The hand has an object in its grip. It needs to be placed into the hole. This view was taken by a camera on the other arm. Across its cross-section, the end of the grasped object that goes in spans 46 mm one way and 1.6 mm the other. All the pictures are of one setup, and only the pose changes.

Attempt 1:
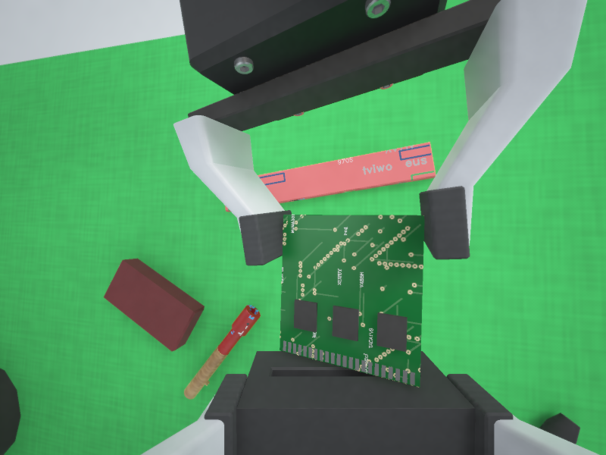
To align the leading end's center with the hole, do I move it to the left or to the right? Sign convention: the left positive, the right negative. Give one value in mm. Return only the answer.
-0.6
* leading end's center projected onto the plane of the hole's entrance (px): (341, 371)
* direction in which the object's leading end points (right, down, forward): [-0.03, 1.00, 0.00]

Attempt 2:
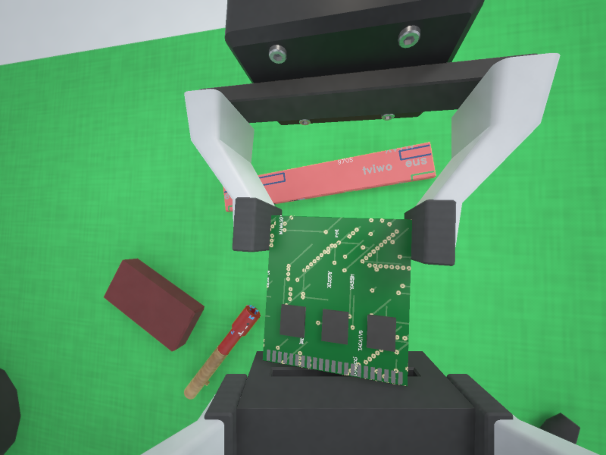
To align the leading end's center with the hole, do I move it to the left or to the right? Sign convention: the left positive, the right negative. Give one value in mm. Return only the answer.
-4.4
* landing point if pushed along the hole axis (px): (330, 375)
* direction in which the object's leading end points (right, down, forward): [-0.05, 1.00, -0.05]

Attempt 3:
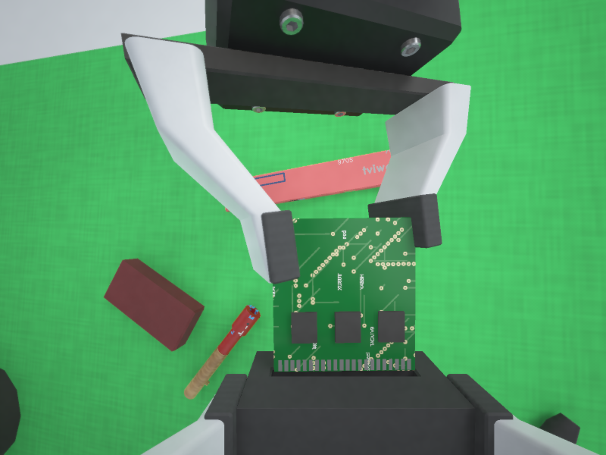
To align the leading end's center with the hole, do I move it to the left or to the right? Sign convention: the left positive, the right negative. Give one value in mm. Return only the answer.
0.1
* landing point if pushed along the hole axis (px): (344, 372)
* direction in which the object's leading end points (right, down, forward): [0.01, 1.00, 0.03]

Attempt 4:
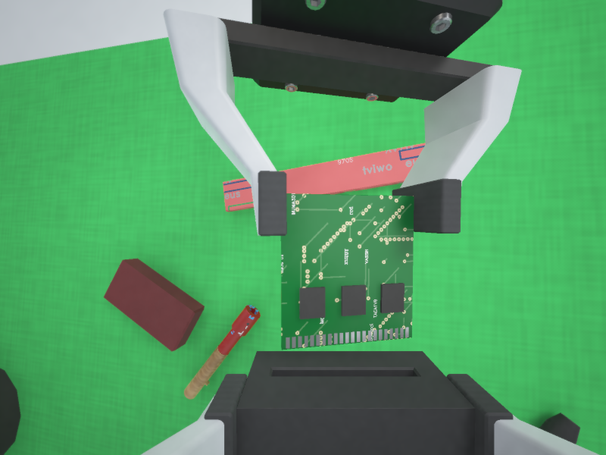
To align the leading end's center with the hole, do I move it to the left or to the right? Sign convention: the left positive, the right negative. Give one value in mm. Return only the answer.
1.7
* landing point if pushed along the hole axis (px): (348, 367)
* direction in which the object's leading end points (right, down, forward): [0.00, 1.00, 0.03]

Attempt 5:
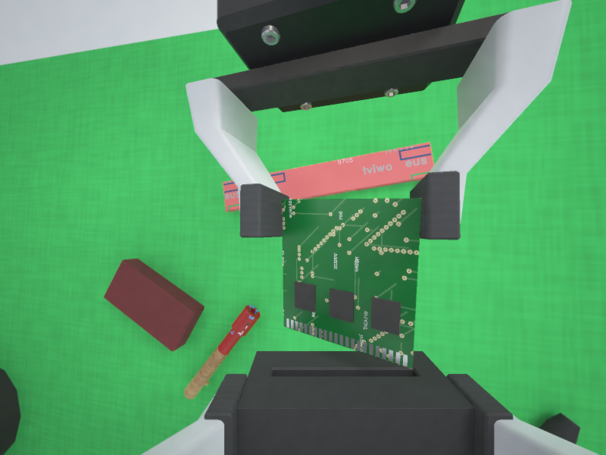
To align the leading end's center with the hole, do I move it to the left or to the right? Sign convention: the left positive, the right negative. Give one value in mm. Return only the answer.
-1.5
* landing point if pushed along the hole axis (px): (339, 364)
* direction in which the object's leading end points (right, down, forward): [0.01, 0.99, 0.12]

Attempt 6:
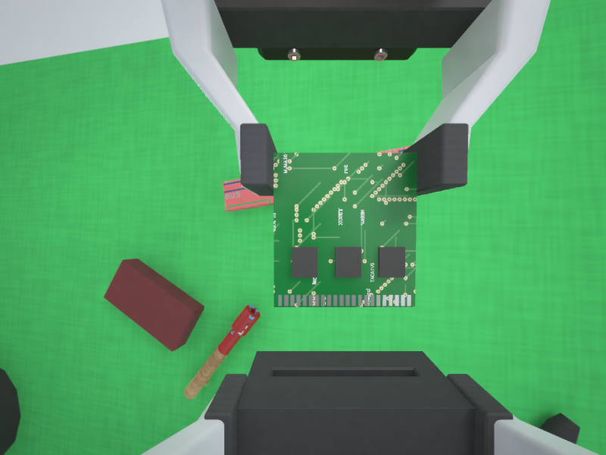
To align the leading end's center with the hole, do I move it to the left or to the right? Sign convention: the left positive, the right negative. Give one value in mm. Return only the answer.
0.0
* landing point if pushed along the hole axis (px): (343, 371)
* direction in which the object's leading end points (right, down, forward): [0.00, 1.00, 0.03]

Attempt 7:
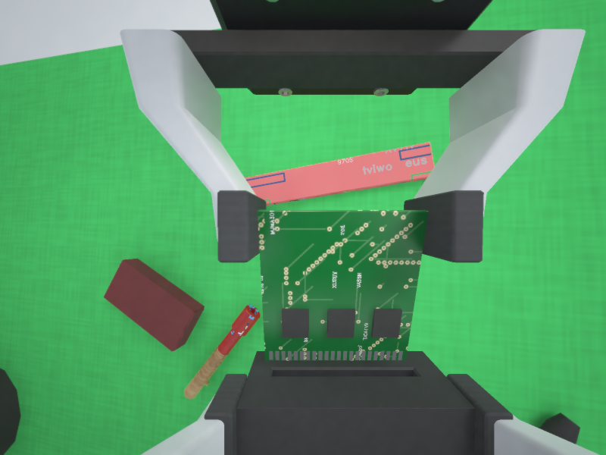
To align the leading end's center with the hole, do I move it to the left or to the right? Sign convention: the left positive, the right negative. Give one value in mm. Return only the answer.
-2.8
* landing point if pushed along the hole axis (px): (335, 371)
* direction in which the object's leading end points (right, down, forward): [0.00, 0.96, 0.27]

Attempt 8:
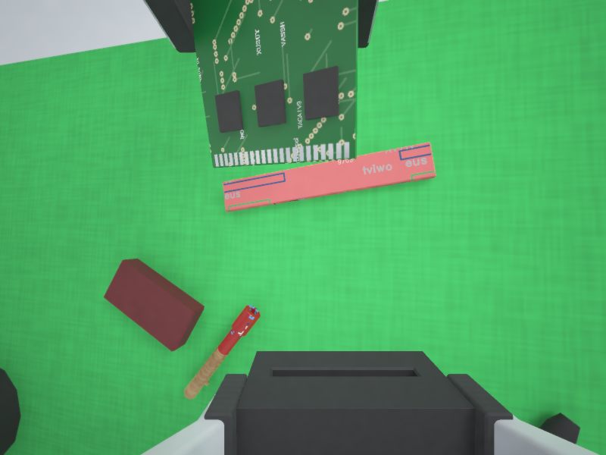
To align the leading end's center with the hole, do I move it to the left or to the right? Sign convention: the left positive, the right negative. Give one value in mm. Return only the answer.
-21.2
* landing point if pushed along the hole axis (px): (275, 392)
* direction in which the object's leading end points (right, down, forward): [0.05, 0.96, 0.26]
